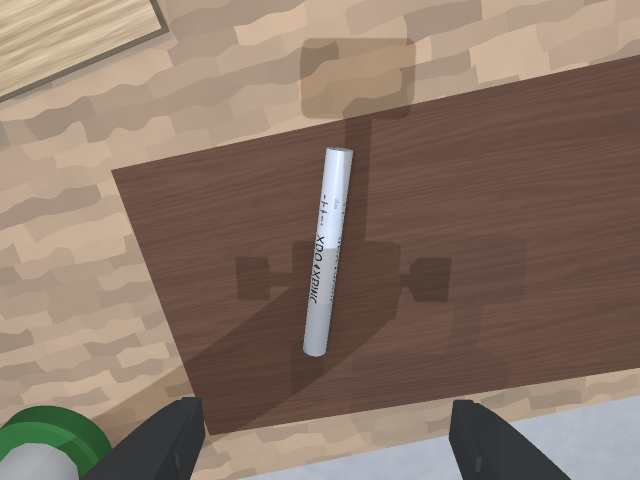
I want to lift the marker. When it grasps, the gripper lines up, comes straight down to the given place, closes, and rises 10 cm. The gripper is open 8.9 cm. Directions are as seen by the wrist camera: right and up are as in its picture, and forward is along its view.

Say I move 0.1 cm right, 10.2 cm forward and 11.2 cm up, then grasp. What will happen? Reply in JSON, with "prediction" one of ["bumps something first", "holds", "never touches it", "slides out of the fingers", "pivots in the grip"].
{"prediction": "holds"}

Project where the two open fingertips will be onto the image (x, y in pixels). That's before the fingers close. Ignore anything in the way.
[251, 160] and [398, 160]

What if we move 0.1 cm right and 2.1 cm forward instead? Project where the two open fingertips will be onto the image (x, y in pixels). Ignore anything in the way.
[220, 395] and [437, 397]

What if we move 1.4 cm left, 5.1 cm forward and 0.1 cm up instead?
[205, 369] and [389, 371]
